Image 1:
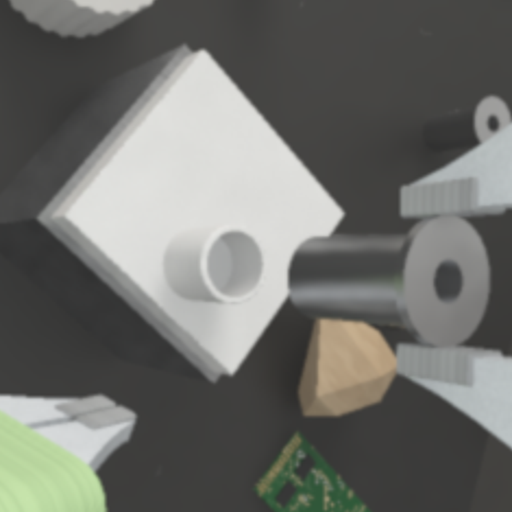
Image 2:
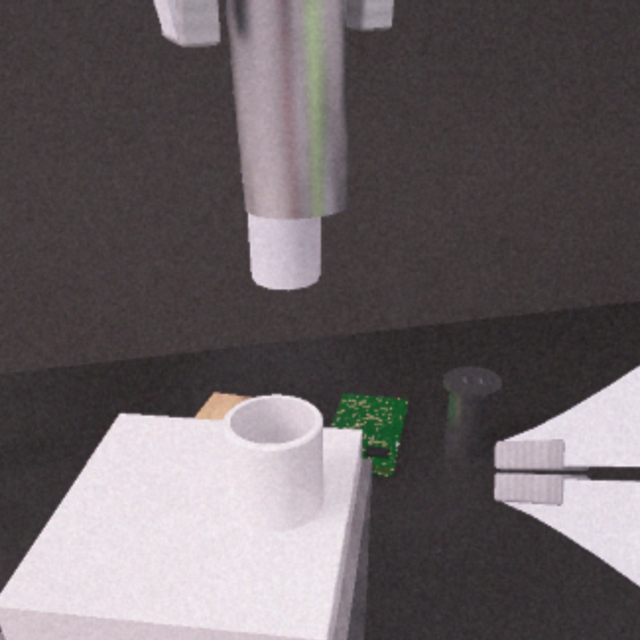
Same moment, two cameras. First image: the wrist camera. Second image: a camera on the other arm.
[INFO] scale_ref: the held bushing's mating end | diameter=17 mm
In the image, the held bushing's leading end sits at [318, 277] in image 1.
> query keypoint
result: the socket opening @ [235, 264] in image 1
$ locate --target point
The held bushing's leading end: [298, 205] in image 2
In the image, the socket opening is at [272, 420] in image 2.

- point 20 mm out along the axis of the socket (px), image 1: [281, 264]
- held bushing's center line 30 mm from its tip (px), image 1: [435, 281]
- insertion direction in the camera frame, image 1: [-0.50, -0.02, 0.86]
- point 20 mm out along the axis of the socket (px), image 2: [267, 329]
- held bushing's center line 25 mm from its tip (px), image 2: [287, 22]
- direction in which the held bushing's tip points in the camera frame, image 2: [0.05, 0.84, 0.54]
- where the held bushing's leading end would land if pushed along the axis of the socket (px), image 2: [304, 433]
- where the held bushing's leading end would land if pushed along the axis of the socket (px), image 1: [209, 274]
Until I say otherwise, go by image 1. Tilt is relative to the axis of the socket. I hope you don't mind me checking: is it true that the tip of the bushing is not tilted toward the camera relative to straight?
No
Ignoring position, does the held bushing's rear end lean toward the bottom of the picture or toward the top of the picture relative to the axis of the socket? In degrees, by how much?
0°
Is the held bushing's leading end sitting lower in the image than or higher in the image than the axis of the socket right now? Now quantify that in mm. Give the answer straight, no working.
lower, 2.8 mm
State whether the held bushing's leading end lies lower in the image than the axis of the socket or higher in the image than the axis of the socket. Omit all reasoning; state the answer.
lower
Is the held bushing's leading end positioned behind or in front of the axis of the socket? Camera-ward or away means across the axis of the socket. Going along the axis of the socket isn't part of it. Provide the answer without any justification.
in front
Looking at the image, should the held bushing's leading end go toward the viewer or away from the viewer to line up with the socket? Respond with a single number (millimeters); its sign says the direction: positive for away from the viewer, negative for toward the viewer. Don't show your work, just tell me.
7.7
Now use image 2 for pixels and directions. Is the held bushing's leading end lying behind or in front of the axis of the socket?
in front
